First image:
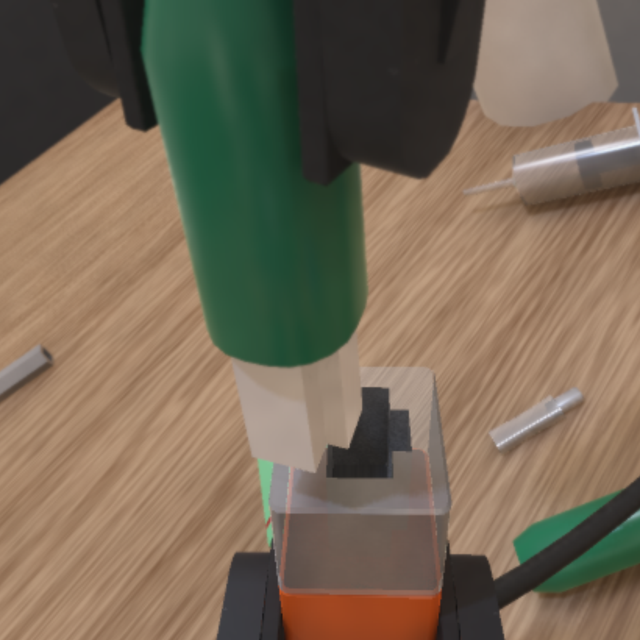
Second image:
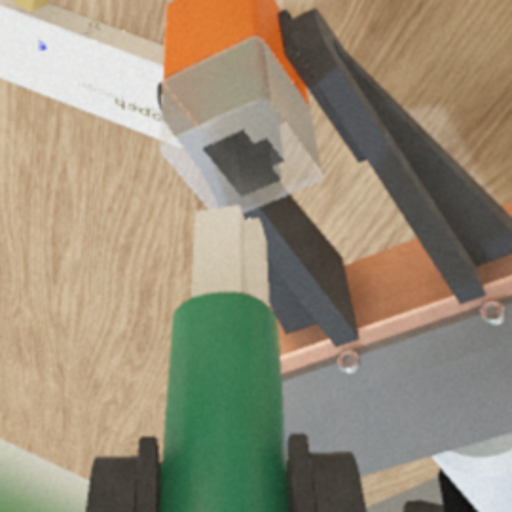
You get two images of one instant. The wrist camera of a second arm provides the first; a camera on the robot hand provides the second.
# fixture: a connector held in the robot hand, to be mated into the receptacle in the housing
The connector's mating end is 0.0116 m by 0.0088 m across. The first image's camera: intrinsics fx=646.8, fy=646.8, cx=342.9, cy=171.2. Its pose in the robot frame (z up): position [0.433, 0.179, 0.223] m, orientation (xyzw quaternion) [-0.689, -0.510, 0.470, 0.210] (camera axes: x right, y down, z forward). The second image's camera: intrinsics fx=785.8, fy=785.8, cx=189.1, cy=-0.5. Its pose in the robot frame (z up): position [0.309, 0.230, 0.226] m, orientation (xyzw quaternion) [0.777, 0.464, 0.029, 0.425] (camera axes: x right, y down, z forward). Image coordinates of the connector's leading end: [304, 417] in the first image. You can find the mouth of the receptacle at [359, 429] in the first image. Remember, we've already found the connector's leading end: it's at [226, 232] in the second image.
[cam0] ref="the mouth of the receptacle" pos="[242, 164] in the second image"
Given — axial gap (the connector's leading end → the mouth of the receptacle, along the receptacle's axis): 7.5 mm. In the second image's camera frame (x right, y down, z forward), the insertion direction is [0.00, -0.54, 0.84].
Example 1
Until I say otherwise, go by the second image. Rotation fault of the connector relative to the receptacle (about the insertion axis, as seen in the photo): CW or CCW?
CW
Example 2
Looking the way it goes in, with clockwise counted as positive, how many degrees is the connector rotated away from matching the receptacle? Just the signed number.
+17
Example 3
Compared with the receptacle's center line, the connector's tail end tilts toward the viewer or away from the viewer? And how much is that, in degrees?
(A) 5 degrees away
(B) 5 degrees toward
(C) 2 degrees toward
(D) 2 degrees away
D
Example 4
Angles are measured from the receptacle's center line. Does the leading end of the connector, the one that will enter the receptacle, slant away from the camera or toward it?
toward
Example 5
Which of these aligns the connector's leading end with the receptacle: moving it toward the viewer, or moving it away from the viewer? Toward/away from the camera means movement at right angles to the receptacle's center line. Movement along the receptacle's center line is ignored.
Toward
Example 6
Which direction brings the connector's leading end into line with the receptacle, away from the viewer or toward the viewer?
Toward
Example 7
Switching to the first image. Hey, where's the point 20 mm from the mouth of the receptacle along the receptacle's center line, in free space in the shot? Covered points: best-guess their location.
[359, 296]
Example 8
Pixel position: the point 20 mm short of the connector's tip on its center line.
[283, 266]
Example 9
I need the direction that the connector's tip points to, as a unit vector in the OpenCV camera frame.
[0.06, 0.86, 0.51]
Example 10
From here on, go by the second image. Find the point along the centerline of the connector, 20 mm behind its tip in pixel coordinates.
[225, 358]
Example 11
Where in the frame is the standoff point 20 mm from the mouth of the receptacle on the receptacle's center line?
[250, 272]
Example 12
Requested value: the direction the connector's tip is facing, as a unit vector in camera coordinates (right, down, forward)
[0.04, -0.56, 0.83]
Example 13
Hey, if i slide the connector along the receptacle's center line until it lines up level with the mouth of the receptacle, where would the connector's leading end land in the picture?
[224, 195]
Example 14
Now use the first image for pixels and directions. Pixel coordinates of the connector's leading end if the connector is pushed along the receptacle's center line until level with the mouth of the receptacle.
[308, 463]
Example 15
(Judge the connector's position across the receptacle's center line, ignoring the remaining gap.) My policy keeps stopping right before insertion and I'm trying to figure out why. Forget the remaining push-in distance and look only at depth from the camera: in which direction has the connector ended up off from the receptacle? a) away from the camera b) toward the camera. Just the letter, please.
b
